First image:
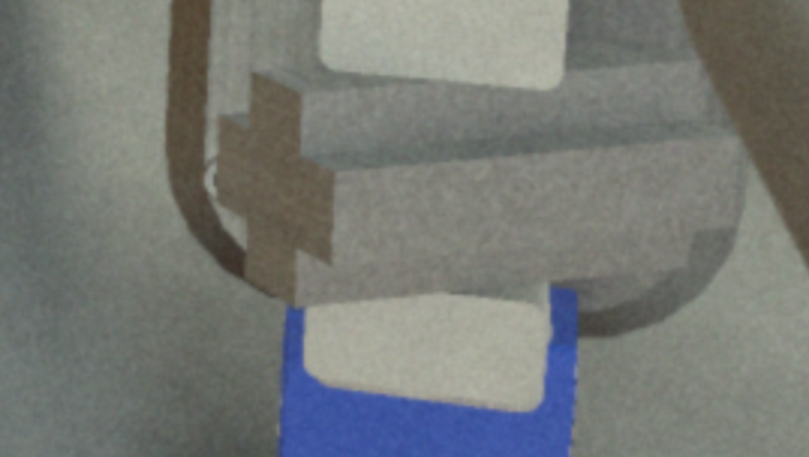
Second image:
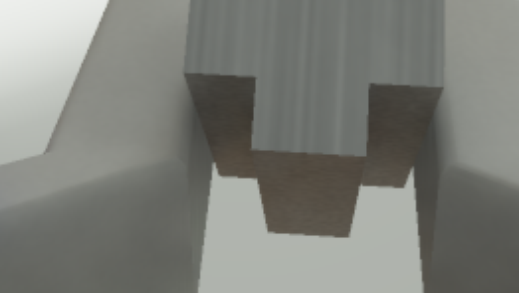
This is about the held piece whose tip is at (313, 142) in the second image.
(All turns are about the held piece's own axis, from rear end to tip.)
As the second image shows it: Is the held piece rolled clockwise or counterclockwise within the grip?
Clockwise
